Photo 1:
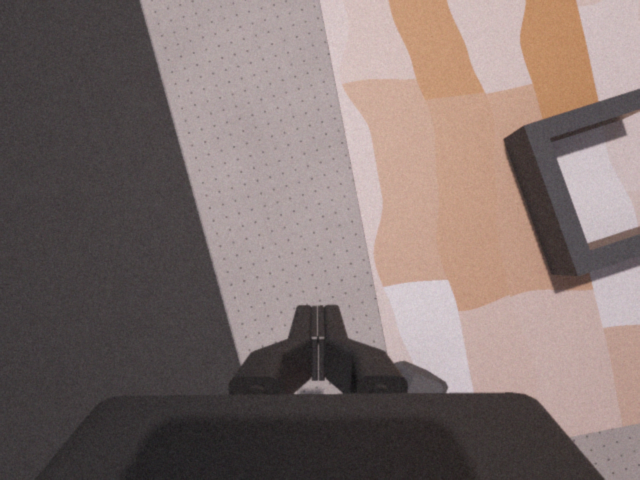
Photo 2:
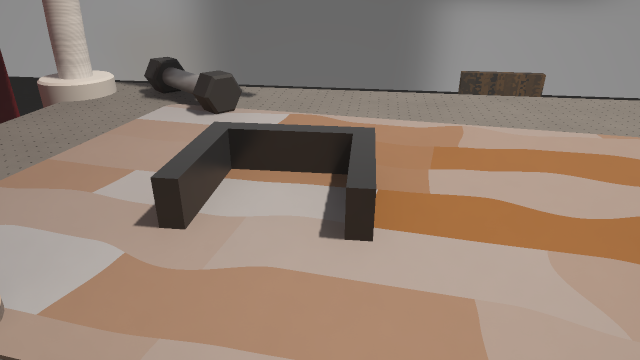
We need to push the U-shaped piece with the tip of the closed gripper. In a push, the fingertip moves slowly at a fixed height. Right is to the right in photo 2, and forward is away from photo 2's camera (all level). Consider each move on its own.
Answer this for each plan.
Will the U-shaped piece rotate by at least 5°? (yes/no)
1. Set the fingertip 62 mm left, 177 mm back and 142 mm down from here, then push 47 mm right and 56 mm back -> yes
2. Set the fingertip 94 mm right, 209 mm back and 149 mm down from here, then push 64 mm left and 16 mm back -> no
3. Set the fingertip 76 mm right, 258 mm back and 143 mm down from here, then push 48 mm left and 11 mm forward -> no
